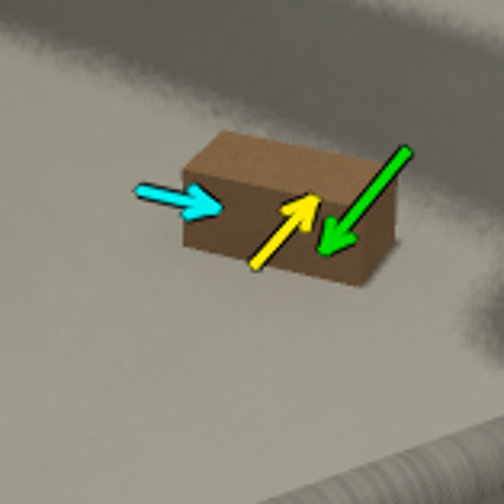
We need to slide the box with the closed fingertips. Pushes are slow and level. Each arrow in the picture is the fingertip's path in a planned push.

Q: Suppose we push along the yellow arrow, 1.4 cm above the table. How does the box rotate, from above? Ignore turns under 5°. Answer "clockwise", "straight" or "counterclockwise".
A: counterclockwise
